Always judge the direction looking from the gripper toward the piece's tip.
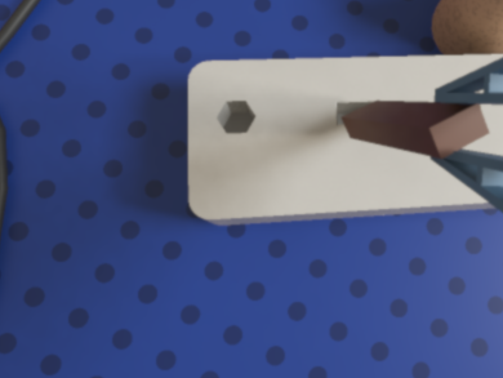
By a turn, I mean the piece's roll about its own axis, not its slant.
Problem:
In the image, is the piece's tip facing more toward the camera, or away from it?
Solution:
Away
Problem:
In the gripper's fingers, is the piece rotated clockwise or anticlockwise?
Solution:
Anticlockwise
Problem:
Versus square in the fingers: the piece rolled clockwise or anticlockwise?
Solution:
Anticlockwise
